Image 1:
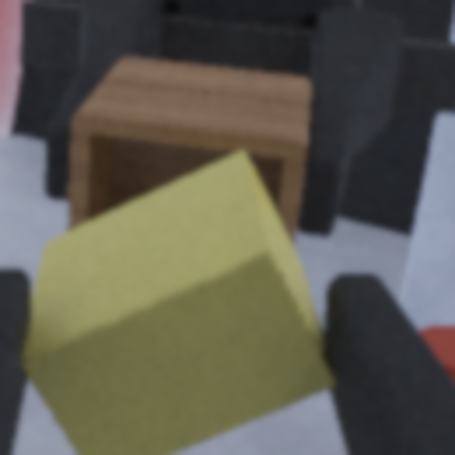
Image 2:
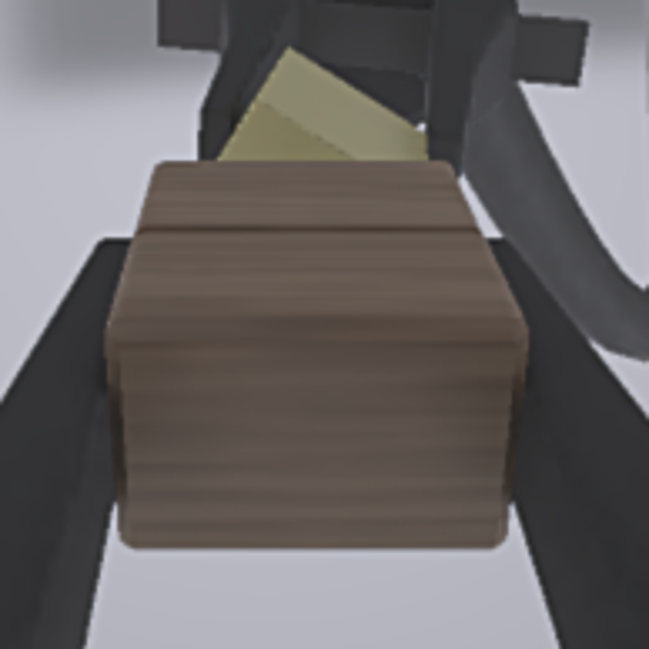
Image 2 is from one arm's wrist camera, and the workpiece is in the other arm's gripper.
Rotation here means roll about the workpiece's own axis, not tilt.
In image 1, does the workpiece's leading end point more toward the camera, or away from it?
Away

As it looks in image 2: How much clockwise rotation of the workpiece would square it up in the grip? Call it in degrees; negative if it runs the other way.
-28

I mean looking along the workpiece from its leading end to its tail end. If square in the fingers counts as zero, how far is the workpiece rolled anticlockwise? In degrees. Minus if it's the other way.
-28

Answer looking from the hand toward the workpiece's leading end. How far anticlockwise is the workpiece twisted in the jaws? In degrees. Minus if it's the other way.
+28

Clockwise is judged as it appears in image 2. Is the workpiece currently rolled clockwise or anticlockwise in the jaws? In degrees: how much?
Clockwise, 28 deg
